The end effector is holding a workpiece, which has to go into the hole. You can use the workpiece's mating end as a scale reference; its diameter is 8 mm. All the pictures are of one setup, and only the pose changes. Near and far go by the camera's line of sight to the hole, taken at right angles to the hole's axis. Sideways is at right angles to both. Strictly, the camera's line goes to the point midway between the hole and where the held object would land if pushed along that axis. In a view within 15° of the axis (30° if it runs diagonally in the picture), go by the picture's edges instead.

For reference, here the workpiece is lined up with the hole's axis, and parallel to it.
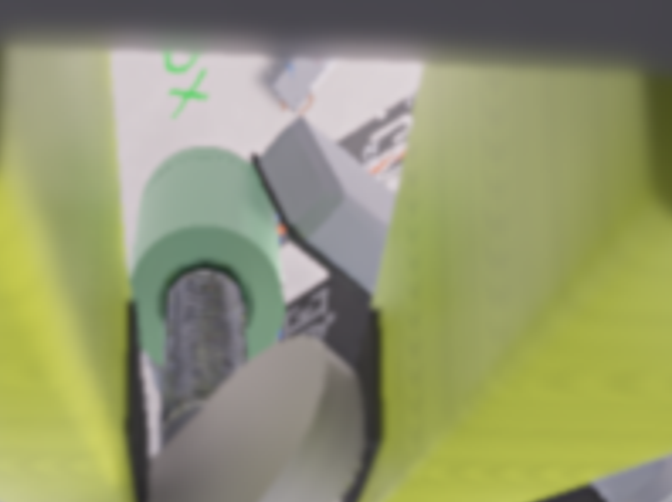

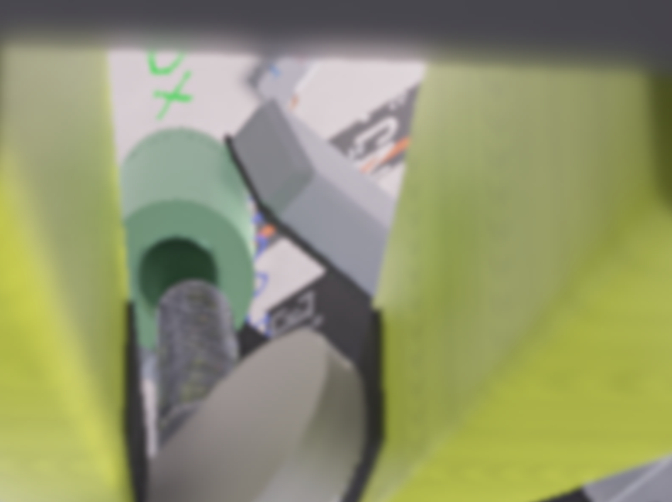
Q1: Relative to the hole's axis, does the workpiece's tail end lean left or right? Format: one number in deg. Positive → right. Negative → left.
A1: 1
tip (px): (194, 318)
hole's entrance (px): (178, 281)

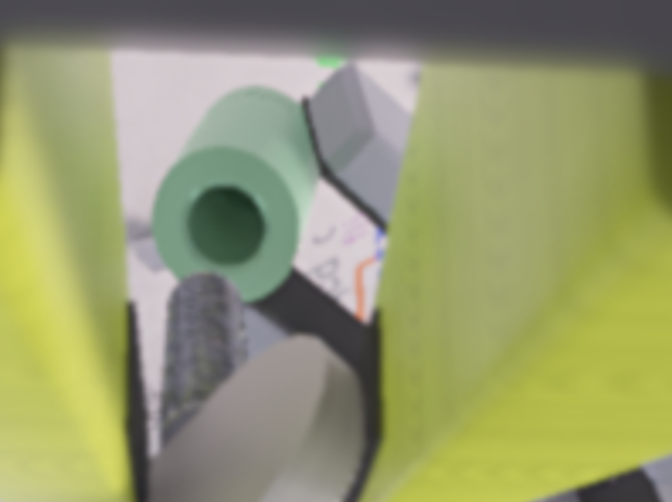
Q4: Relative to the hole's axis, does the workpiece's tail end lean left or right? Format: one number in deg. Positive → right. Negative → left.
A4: 9
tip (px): (205, 308)
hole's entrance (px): (225, 228)

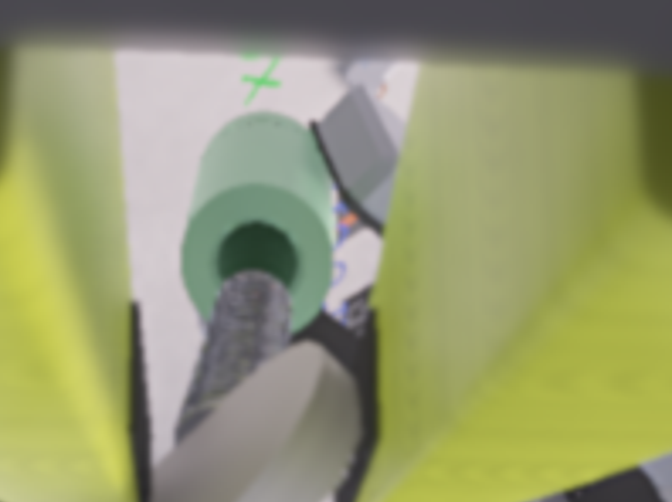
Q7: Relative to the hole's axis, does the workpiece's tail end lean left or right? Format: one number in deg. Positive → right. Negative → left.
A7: -4
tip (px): (254, 309)
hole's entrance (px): (256, 265)

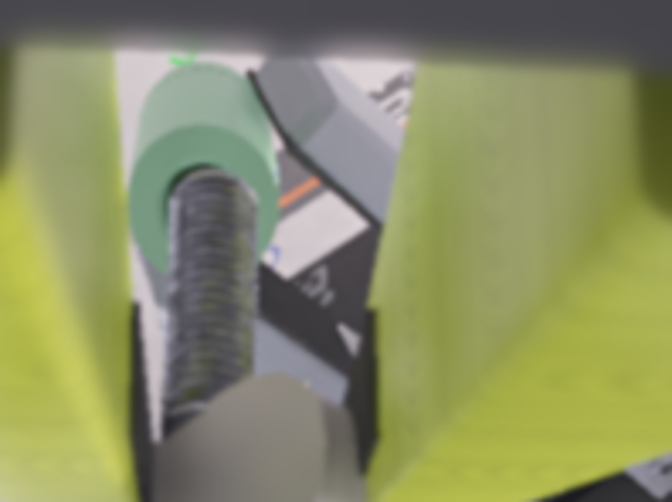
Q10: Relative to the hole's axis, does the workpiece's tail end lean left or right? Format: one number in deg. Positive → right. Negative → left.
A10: -1
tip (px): (215, 204)
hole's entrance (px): (203, 208)

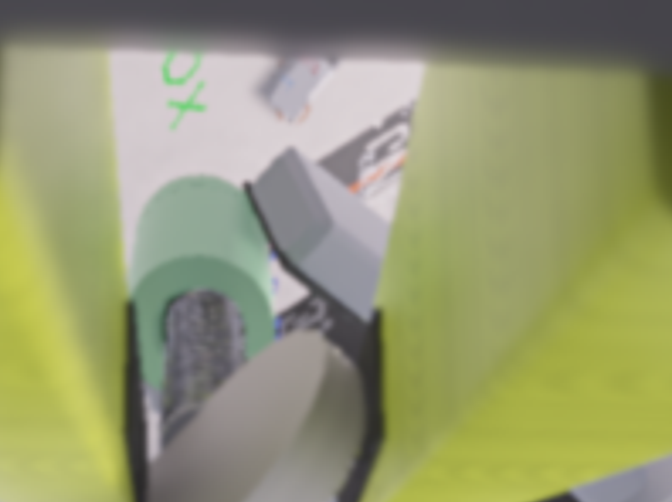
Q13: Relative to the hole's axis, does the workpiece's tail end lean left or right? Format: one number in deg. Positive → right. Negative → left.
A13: 0
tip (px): (205, 325)
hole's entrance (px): (199, 332)

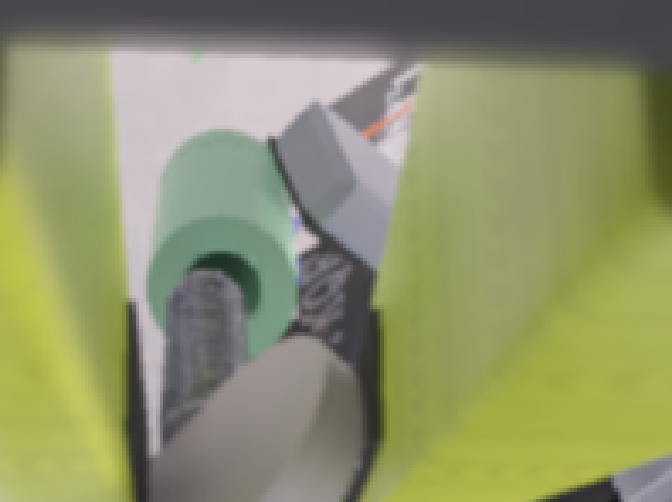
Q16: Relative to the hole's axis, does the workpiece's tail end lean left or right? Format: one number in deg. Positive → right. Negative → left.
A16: 1
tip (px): (205, 308)
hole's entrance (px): (221, 293)

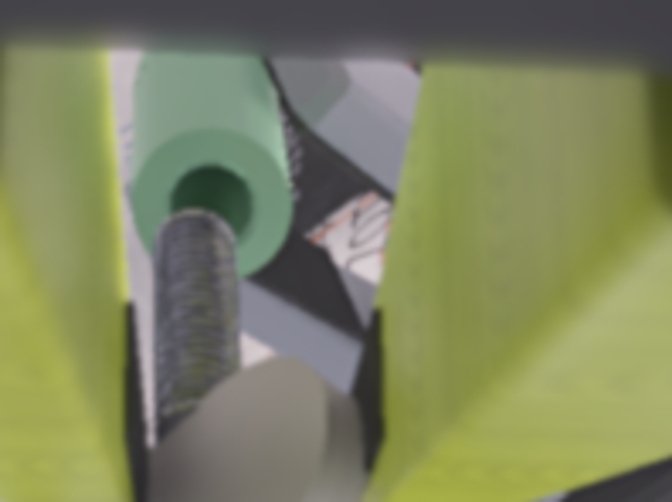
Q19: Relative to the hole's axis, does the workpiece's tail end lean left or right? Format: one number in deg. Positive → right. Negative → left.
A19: -1
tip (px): (194, 246)
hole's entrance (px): (211, 210)
